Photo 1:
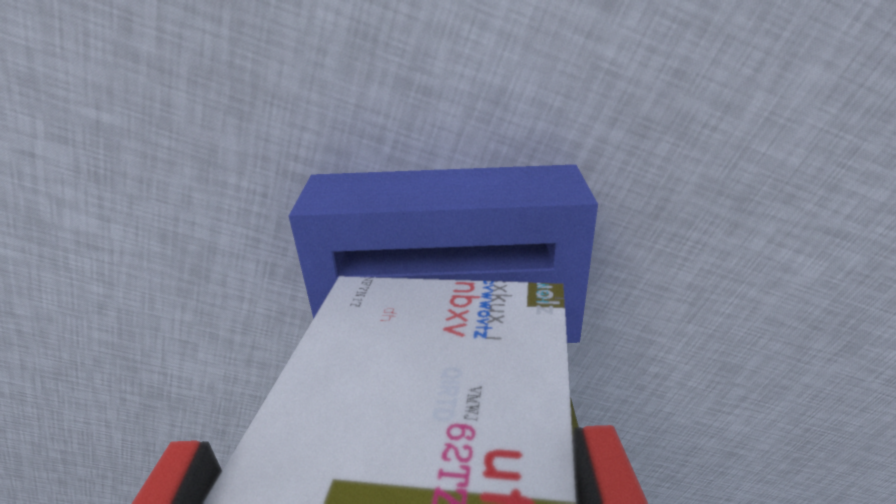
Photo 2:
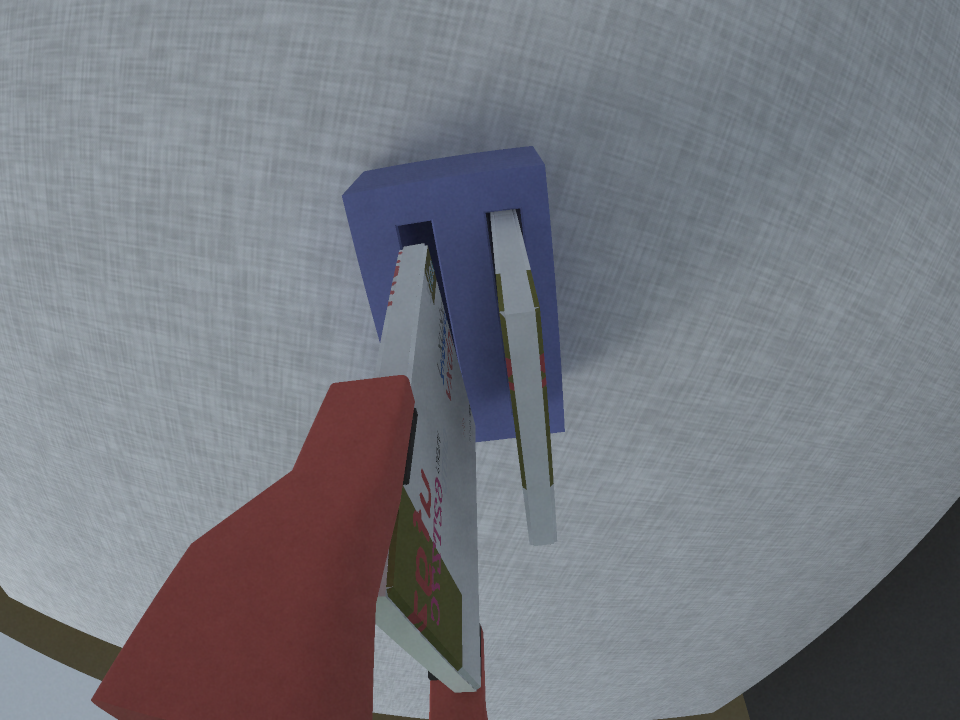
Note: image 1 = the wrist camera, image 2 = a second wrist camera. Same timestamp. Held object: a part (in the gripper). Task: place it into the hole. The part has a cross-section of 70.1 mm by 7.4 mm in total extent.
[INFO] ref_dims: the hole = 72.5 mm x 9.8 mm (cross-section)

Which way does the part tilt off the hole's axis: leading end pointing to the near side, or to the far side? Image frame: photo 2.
Near side
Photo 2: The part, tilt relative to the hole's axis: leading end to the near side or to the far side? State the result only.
Near side
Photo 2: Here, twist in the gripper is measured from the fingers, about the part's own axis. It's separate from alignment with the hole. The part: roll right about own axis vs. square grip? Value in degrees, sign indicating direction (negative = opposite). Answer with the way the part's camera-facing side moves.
-2
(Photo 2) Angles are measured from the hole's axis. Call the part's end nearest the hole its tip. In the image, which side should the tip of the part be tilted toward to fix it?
Right
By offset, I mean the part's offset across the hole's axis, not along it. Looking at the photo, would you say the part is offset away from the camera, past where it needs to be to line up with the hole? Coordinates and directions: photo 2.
No
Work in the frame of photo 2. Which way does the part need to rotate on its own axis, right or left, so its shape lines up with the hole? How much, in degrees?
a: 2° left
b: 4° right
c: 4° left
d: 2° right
d
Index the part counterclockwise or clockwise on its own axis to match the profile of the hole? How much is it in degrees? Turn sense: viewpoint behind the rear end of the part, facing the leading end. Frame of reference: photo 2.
Clockwise, 2°
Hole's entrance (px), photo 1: (445, 260)
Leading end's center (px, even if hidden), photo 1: (449, 287)
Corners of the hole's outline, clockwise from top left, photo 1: (333, 252), (556, 244), (553, 269), (337, 277)
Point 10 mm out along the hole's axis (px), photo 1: (445, 278)
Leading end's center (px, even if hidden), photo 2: (442, 347)
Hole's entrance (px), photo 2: (436, 332)
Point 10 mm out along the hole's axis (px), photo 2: (434, 349)
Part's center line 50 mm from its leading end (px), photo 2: (435, 491)
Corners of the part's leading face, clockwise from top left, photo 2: (404, 248), (424, 244), (472, 421), (456, 423)
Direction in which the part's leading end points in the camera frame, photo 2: [-0.03, -0.67, 0.74]
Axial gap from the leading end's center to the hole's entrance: 11.1 mm
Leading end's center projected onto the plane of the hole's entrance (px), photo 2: (444, 328)
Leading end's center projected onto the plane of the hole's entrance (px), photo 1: (448, 267)
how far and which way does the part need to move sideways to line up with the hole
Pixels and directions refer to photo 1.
1.2 mm left
